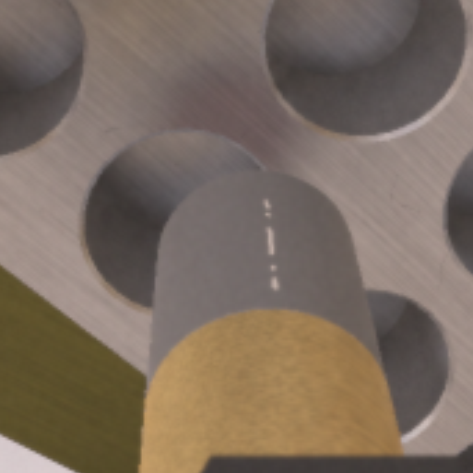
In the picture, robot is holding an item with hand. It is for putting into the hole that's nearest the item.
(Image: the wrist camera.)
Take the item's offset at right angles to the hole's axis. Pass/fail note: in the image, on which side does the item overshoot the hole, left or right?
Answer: Right

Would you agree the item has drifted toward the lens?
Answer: Yes

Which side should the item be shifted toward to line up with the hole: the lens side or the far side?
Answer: the far side

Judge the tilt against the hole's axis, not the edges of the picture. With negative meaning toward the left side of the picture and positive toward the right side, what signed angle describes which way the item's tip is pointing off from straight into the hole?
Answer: +3°

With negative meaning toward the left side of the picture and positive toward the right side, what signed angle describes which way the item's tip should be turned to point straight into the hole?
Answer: -3°

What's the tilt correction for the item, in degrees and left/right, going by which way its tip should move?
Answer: 3° left
